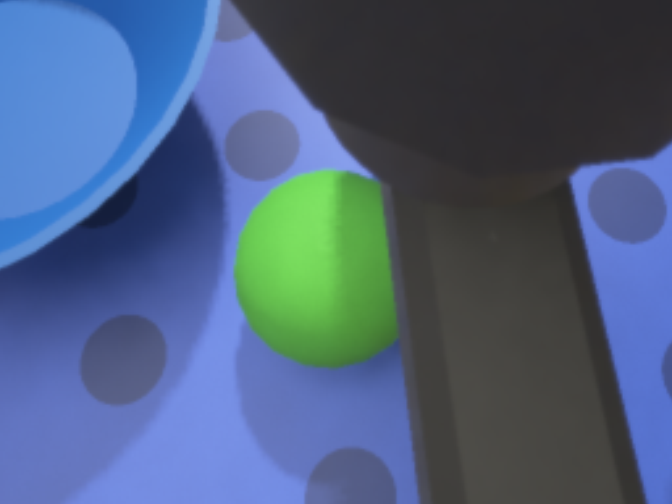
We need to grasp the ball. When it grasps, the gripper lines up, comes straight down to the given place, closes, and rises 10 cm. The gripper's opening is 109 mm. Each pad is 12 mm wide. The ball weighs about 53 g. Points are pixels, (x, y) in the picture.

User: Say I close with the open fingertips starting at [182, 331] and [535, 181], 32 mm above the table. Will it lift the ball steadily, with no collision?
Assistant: Yes
